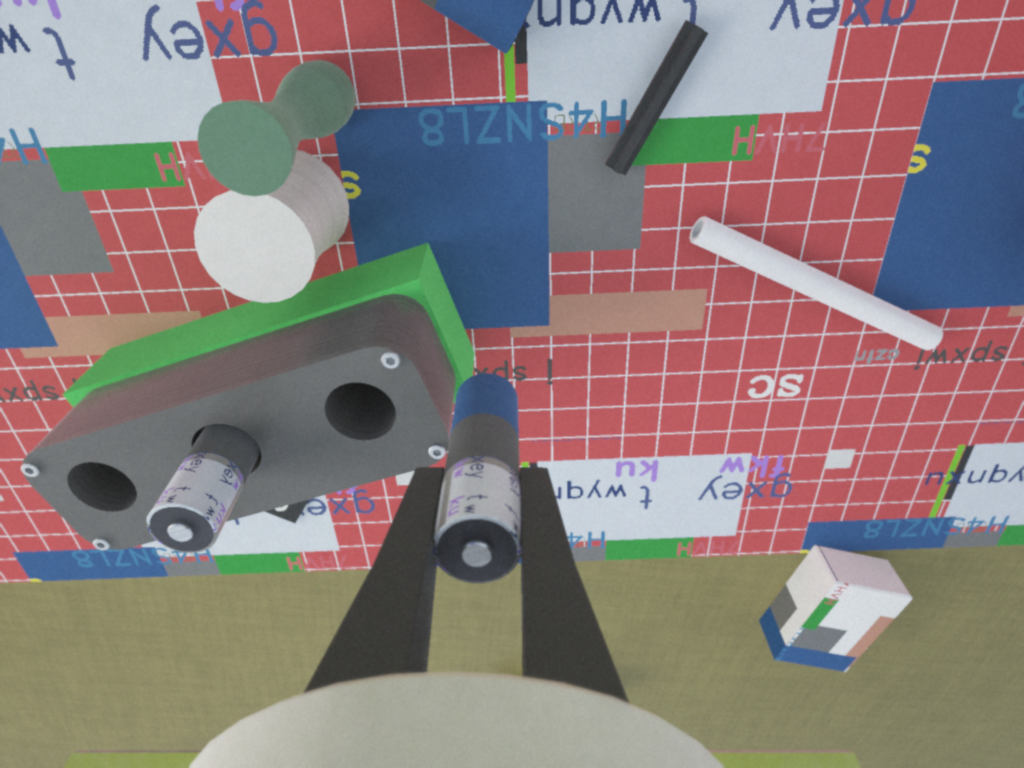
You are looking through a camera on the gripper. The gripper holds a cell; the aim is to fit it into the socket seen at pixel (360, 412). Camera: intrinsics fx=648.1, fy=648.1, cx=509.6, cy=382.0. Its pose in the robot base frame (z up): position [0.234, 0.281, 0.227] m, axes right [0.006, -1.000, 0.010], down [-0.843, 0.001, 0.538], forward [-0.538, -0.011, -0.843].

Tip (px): x=487, y=400
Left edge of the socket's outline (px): x=324, y=406
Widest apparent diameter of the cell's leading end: 62 px
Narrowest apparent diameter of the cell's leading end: 54 px
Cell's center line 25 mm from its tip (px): x=483, y=446
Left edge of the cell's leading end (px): x=456, y=394
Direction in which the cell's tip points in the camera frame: [0.00, -0.45, 0.89]
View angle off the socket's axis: 37°
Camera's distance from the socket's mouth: 19.9 cm
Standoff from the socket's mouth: 1.0 mm
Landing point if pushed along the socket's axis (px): x=487, y=398
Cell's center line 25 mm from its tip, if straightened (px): x=485, y=454
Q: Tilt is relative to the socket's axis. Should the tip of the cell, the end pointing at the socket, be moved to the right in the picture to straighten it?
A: No
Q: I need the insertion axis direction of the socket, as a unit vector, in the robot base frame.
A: [0.00, 0.00, -1.00]
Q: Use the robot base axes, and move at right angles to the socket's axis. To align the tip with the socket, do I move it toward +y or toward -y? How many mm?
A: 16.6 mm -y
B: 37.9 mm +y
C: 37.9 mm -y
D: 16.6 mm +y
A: B
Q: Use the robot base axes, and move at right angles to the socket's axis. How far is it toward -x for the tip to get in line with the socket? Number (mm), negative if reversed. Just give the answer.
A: +4.9
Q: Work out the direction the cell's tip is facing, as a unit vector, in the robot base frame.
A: [-0.10, -0.01, -0.99]
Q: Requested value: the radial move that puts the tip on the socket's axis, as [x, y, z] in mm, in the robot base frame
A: [-4.9, 37.9, 0.0]
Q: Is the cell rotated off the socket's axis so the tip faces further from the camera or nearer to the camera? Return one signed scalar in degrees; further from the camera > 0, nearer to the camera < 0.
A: +5
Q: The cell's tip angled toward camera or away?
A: away
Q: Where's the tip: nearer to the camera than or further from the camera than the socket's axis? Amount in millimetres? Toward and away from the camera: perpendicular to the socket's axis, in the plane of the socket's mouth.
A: Nearer, 12.7 mm
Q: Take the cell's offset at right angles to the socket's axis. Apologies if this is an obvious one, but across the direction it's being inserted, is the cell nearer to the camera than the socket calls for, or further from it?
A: nearer
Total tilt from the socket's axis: 6°
